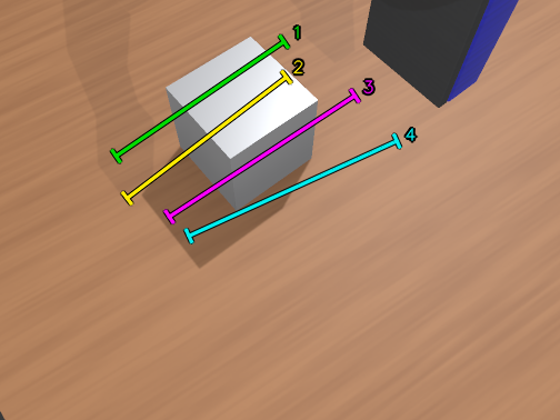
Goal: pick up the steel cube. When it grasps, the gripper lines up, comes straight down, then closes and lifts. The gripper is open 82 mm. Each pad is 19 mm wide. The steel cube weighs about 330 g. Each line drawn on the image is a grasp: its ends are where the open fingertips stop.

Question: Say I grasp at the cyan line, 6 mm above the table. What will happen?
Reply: It slips out as the fingers close.
